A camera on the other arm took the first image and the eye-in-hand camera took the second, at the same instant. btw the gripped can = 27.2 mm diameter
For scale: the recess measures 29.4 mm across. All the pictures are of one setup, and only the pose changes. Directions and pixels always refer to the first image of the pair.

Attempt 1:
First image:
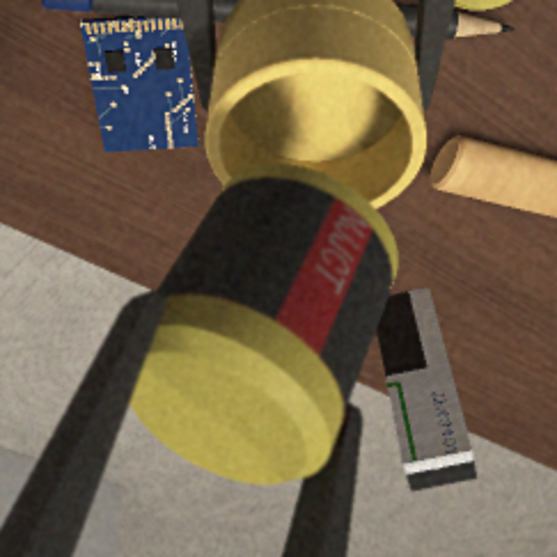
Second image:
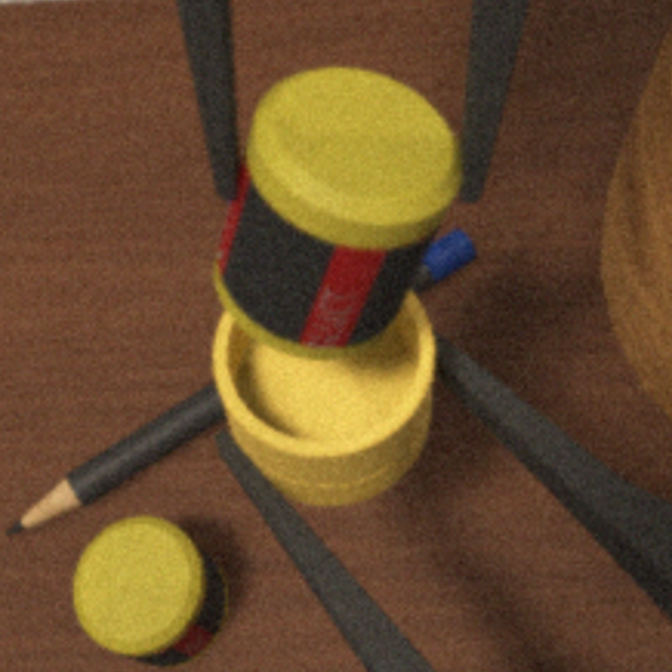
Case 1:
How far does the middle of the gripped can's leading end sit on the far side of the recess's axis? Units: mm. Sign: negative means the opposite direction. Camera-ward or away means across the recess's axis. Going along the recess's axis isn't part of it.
4
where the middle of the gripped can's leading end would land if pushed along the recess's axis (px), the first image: (310, 167)
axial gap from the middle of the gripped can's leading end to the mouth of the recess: 13 mm

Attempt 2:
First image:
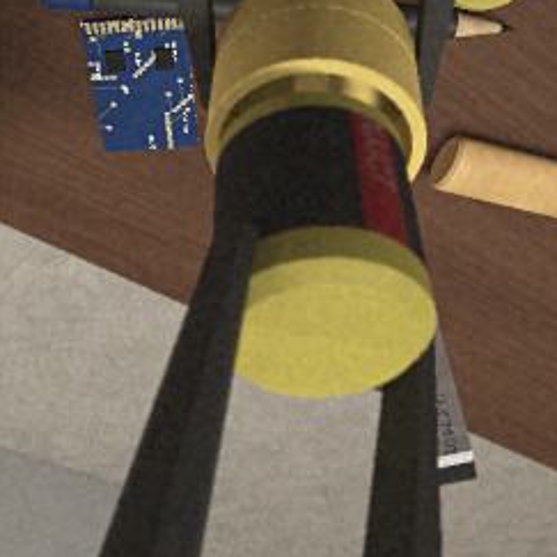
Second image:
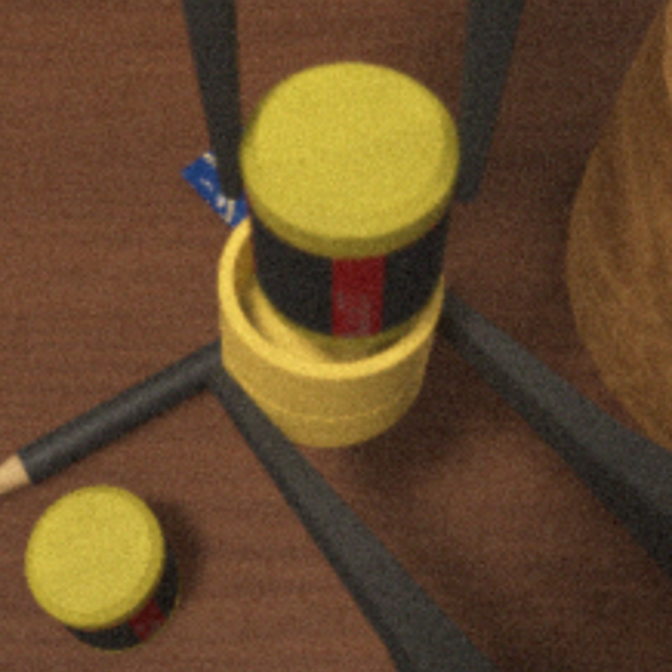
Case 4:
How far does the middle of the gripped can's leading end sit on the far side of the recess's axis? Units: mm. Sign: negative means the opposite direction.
-2
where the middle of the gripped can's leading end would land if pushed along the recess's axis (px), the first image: (309, 137)
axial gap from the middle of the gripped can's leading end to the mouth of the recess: 3 mm

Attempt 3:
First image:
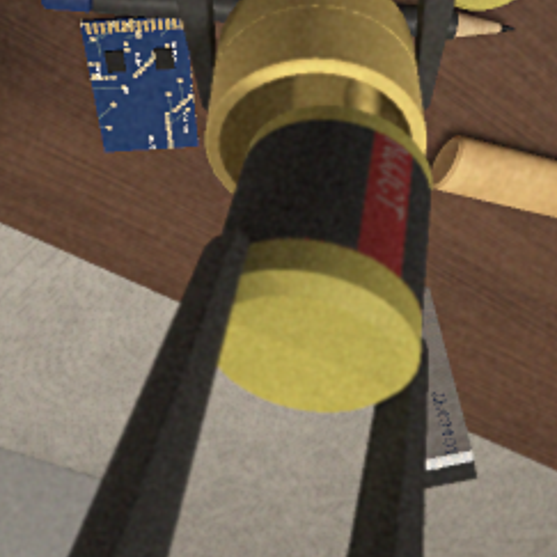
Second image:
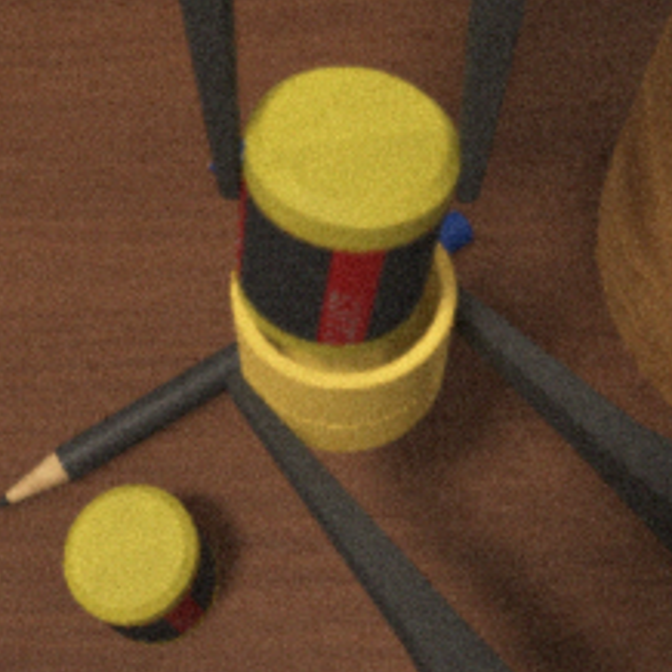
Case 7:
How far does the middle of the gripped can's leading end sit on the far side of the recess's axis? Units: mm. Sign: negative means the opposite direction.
0
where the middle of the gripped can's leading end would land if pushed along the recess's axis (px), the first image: (338, 146)
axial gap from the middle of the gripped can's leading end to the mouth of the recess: 4 mm

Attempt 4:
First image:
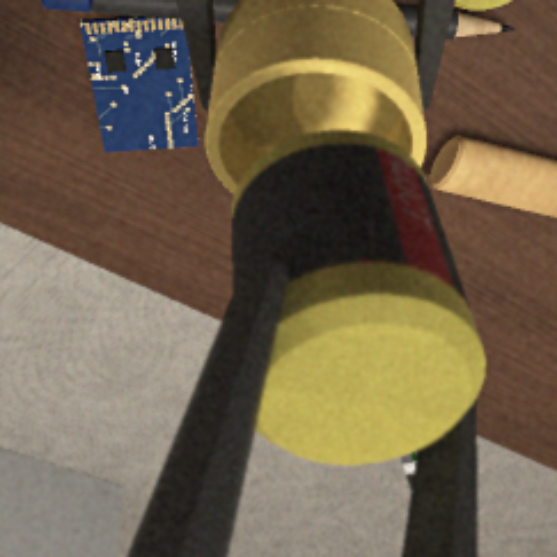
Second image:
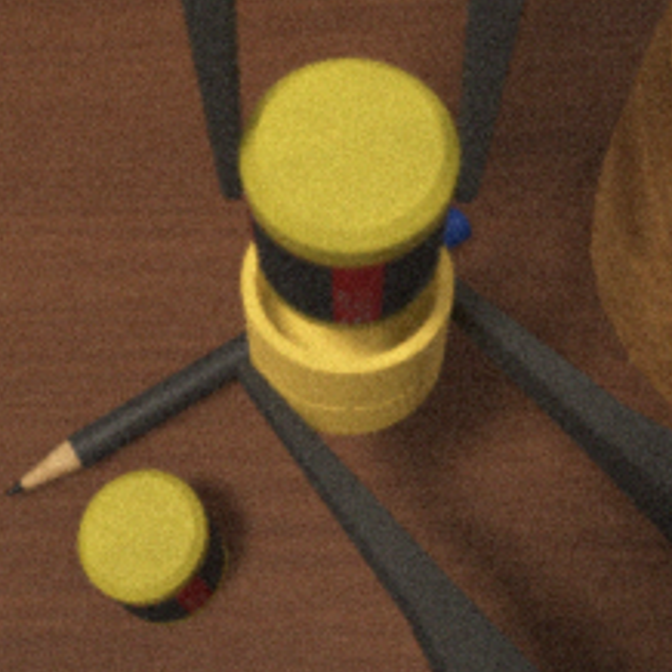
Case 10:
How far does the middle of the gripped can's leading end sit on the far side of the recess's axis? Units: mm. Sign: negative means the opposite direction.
-2
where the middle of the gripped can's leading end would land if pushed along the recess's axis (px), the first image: (328, 137)
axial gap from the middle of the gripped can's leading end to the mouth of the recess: 13 mm

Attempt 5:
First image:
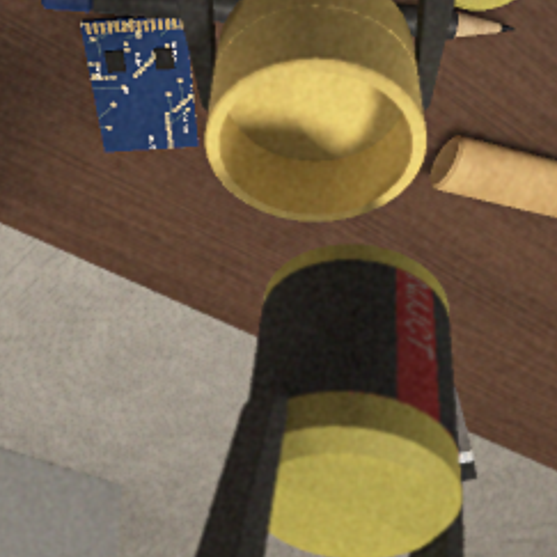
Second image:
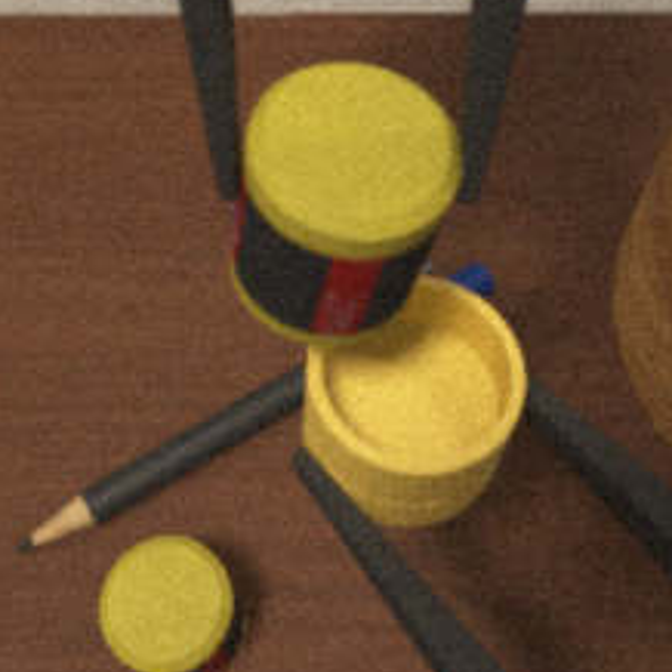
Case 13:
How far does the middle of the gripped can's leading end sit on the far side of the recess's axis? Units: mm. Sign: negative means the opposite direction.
17
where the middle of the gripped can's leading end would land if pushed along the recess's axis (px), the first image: (352, 222)
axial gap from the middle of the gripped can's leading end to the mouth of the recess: 15 mm
